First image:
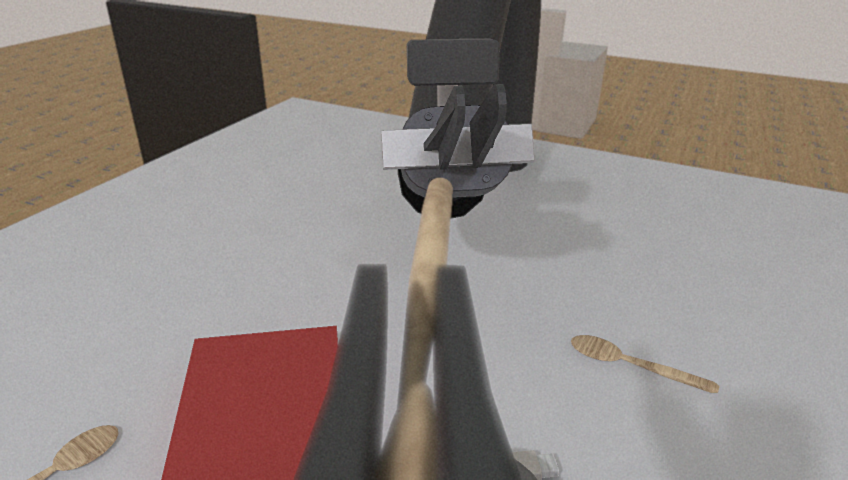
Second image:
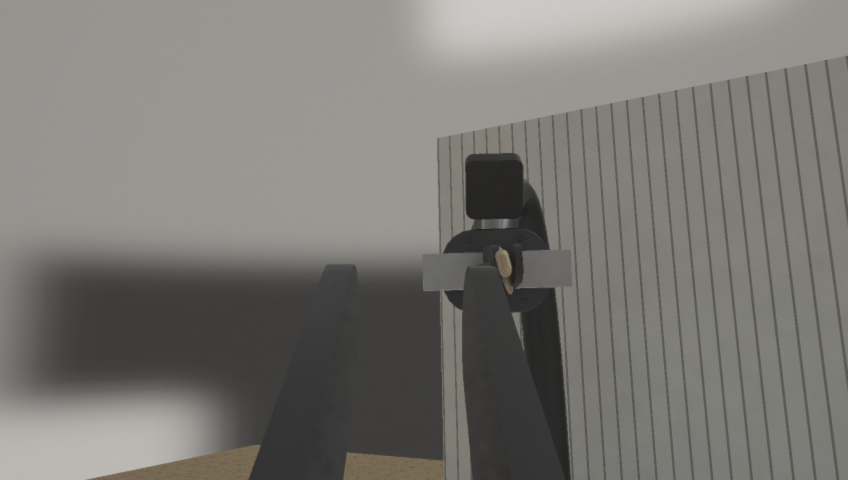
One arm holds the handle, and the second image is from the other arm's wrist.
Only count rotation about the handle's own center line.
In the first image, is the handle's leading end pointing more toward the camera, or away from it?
away
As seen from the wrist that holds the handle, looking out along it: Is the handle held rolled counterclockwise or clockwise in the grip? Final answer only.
clockwise
